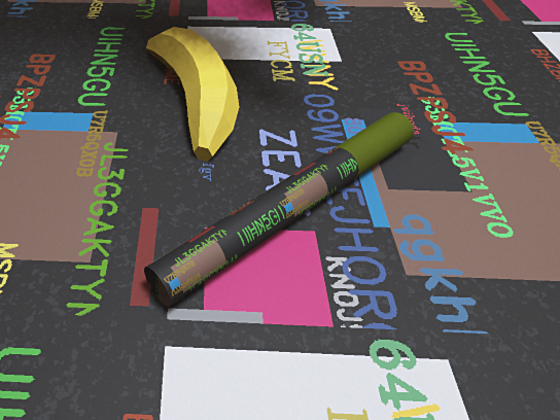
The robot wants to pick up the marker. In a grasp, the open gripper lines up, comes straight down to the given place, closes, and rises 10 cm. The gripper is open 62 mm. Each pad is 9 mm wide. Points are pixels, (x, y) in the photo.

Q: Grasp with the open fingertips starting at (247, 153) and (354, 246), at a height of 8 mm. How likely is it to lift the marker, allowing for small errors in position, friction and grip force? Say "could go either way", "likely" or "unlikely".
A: could go either way
